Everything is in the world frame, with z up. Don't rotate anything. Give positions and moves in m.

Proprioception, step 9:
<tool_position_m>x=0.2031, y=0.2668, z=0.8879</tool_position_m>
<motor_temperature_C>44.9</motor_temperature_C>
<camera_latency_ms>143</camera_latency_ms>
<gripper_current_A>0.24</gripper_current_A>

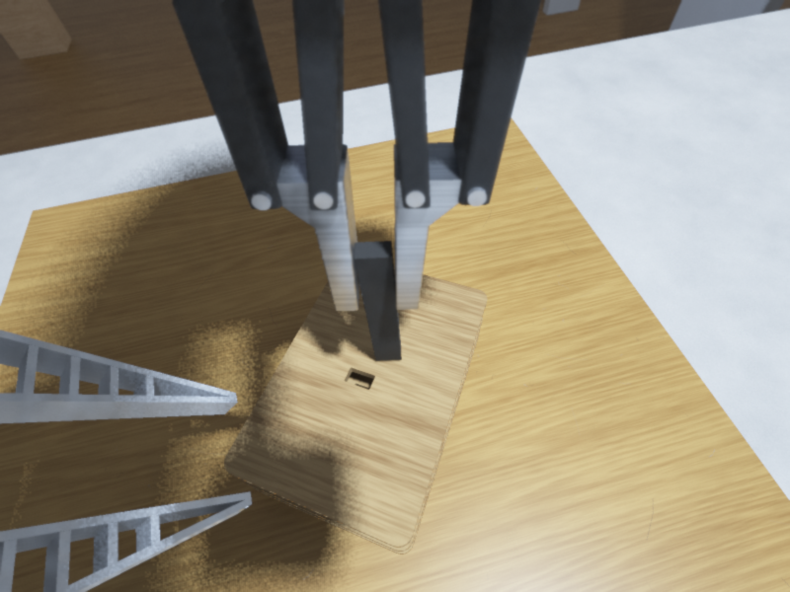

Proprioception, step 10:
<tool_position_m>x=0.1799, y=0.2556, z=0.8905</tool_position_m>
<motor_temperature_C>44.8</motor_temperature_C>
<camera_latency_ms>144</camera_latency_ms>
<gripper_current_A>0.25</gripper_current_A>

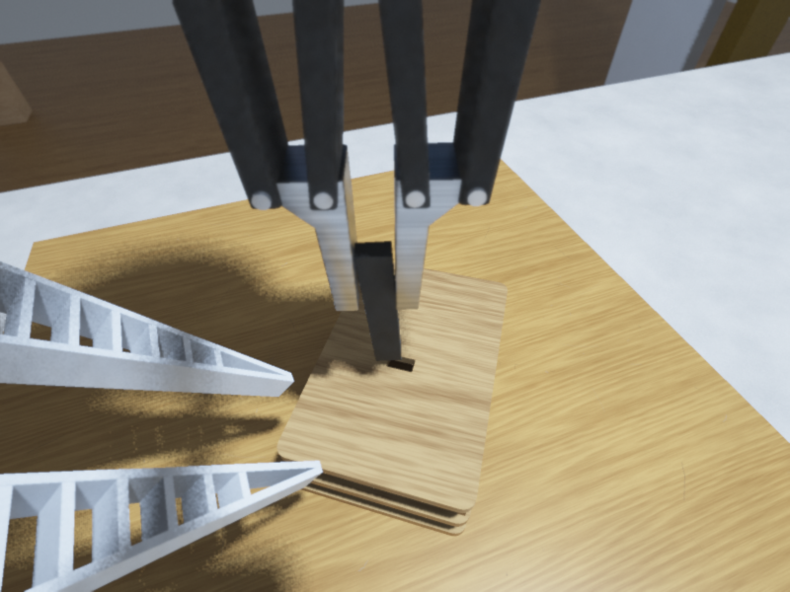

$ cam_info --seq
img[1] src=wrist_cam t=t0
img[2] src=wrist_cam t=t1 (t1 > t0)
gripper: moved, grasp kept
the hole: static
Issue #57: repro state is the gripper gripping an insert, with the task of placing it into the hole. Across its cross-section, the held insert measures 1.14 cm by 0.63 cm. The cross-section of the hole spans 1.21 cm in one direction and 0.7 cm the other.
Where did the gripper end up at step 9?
x=0.2031, y=0.2668, z=0.8879
